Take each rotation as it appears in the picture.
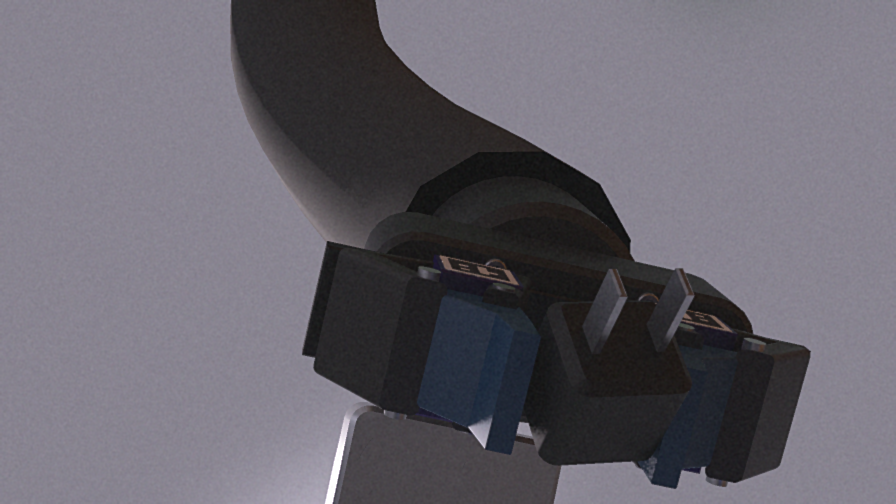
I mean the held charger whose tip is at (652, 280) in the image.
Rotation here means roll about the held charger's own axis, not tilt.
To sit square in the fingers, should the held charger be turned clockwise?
Yes
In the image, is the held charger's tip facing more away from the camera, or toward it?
Toward
